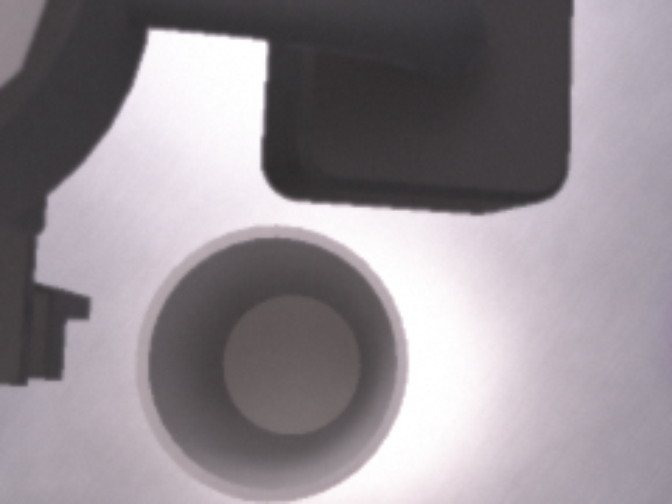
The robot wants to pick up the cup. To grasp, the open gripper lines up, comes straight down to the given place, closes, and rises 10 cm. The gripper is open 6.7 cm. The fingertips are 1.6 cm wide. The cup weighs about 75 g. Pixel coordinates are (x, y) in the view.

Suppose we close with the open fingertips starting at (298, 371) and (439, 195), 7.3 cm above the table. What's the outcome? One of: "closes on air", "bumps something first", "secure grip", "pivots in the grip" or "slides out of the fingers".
secure grip
